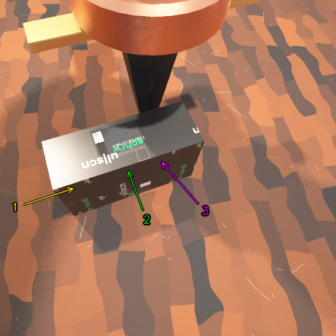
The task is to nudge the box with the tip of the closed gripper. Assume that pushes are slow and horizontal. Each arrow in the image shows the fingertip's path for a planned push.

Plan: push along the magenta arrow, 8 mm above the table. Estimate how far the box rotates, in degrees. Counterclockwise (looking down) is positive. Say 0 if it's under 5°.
21
